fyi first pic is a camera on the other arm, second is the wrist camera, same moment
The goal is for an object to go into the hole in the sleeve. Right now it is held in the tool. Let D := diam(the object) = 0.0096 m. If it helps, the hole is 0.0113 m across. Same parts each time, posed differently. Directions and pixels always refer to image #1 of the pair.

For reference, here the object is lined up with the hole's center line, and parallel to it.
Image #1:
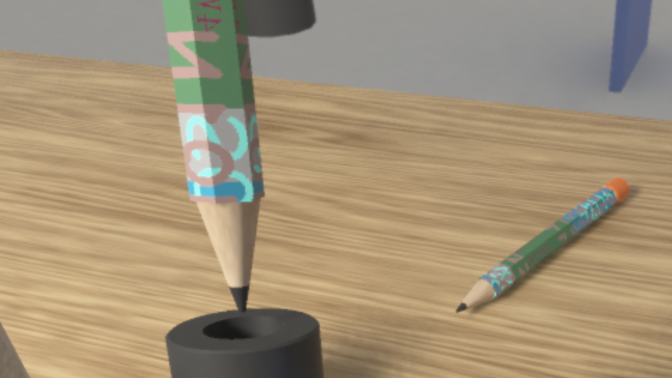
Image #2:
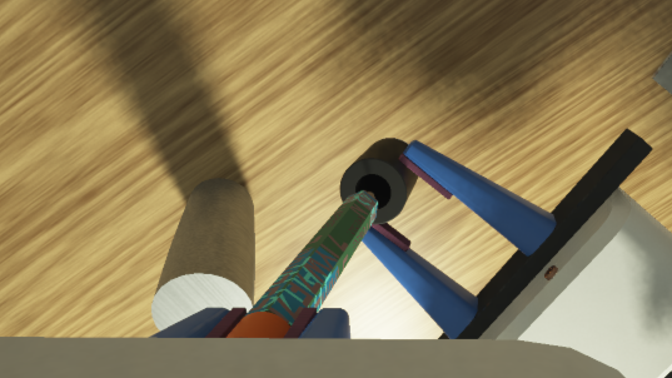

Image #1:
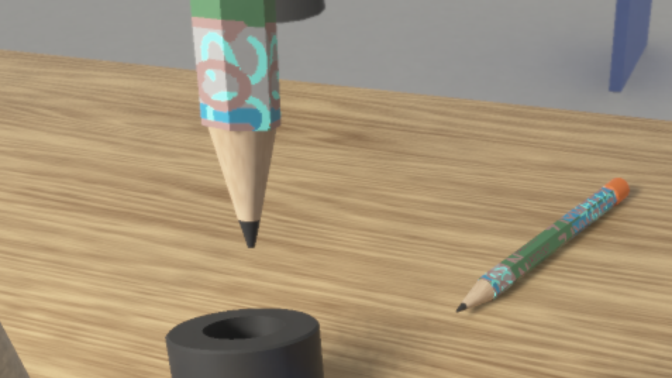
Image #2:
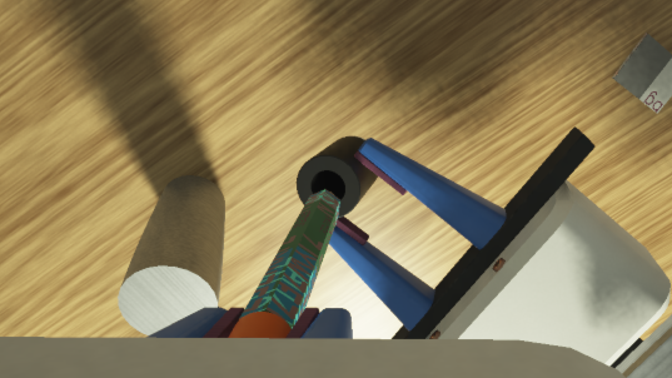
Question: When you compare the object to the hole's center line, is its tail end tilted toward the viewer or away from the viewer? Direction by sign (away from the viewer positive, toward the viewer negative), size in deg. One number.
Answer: -7

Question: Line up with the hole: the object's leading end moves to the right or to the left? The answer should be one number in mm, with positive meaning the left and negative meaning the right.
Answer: 2.2
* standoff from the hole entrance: 11.9 mm
